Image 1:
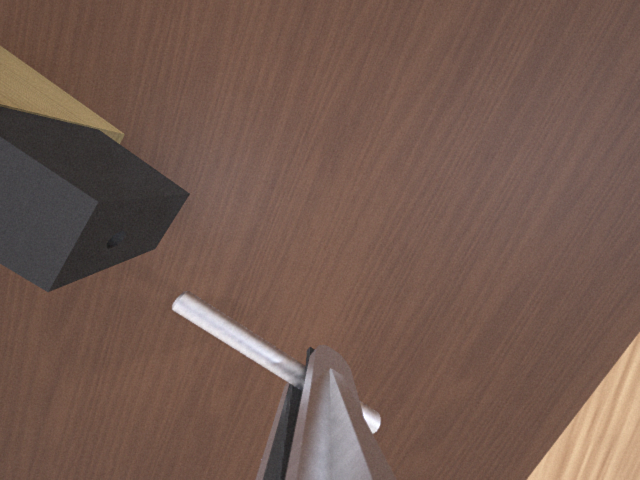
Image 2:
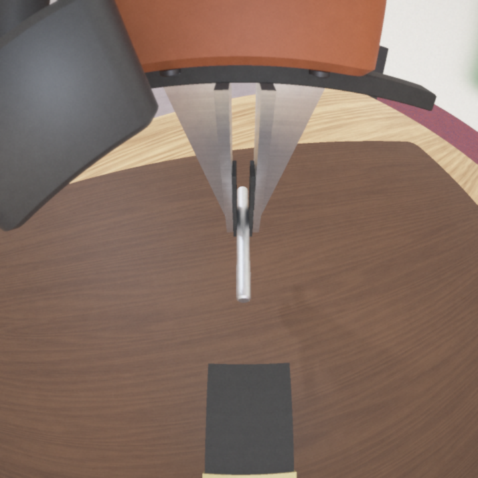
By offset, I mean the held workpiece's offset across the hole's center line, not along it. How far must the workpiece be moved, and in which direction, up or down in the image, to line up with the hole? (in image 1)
3 mm up
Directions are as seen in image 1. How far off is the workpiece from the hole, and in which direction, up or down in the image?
3 mm down
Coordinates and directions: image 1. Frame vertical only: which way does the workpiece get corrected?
Toward the top
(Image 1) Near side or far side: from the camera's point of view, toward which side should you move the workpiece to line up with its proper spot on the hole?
Far side
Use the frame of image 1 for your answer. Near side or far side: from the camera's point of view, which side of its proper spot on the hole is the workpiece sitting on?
Near side
